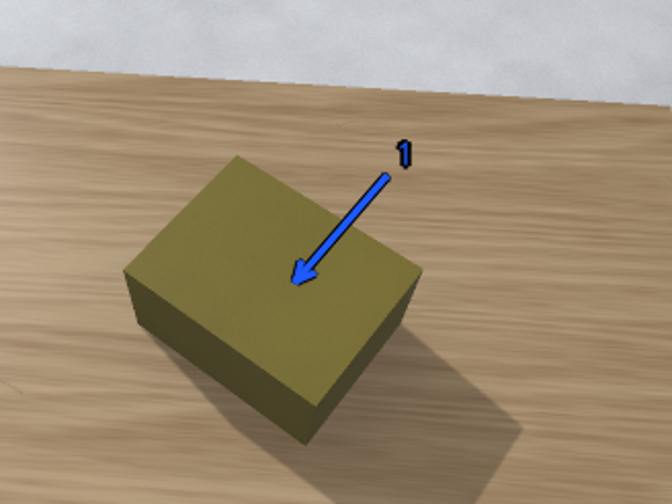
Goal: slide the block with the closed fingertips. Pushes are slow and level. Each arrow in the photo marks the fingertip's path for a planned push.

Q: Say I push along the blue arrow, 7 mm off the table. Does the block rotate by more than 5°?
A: No.
